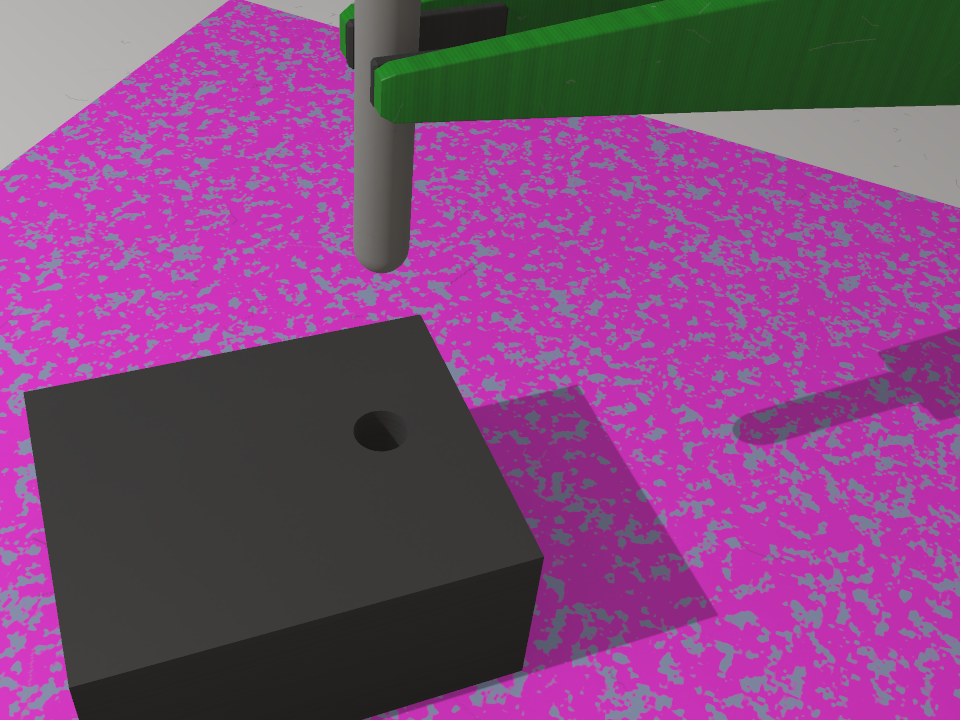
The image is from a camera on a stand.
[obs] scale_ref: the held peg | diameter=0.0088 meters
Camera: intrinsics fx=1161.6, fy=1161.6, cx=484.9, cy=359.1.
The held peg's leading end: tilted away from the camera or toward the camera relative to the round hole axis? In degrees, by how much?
0°

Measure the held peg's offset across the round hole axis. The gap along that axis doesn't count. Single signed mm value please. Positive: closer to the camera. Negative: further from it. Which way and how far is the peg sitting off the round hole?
-2

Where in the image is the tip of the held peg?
(381, 266)

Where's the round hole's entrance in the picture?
(381, 430)

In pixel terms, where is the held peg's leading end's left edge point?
(368, 266)

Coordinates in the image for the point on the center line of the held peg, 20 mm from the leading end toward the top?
(383, 162)

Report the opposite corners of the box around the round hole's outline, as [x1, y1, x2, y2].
[353, 410, 408, 451]

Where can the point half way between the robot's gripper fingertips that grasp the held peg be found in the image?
(359, 64)

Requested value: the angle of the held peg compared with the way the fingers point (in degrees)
90

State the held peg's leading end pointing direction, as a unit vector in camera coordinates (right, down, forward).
[-0.08, 0.72, 0.69]

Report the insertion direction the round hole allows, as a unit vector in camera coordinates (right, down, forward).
[-0.08, 0.72, 0.69]

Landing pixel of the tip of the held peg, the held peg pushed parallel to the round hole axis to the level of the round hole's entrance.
(377, 421)

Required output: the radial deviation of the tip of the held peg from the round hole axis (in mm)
2
